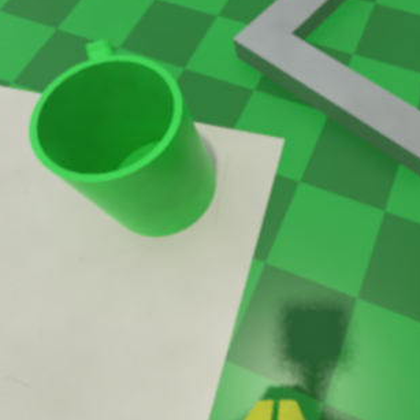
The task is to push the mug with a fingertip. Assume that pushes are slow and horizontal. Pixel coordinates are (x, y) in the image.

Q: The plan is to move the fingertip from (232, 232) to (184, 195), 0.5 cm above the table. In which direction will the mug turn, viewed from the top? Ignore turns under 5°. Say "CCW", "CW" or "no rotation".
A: no rotation
